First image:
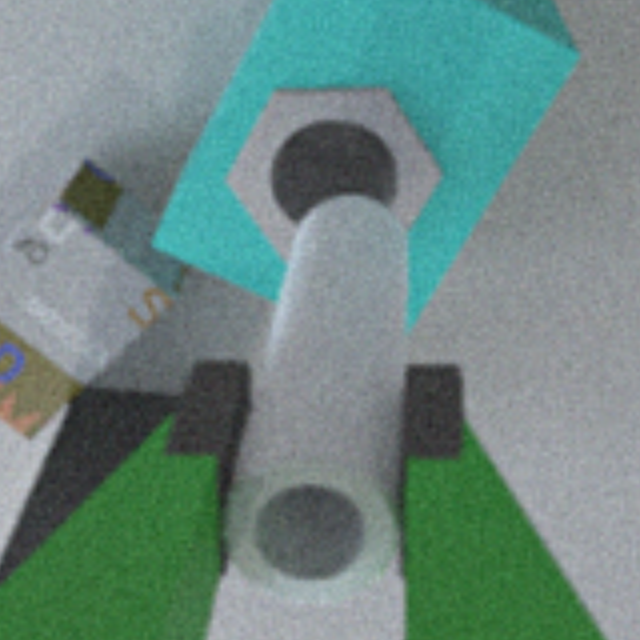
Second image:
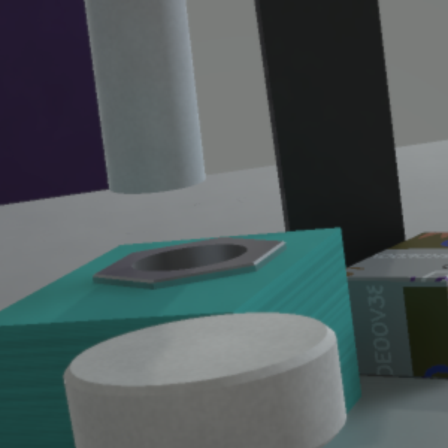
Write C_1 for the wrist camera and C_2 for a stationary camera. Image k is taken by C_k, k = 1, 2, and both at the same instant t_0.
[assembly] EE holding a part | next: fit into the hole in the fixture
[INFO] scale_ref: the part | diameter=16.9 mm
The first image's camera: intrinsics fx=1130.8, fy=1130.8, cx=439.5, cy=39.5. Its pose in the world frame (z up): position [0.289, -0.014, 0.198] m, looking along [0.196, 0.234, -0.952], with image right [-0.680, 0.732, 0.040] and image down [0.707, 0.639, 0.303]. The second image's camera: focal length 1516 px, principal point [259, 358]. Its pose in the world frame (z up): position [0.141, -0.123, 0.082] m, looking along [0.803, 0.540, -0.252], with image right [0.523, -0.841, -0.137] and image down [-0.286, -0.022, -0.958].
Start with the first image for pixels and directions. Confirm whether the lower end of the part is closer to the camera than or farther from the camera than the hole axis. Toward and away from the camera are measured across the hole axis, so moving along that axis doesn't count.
farther
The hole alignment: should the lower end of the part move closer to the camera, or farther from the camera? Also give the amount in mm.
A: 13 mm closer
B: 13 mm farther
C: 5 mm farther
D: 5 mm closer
D
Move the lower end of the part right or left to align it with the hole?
left
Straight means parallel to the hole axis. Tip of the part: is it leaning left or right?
Right.
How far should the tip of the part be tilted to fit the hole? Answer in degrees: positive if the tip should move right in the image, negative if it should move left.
-2°
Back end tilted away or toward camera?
toward
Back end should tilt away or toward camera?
away
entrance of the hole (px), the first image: [334, 179]
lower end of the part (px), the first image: [351, 249]
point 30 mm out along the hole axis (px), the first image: [323, 274]
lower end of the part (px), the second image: [157, 183]
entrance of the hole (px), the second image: [189, 257]
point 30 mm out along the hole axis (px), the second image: [163, 83]
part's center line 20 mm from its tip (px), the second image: [143, 68]
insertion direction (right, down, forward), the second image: [0.14, 0.96, 0.25]
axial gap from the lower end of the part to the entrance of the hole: 13 mm
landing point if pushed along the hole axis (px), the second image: [168, 255]
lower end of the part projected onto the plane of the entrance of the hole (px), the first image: [354, 210]
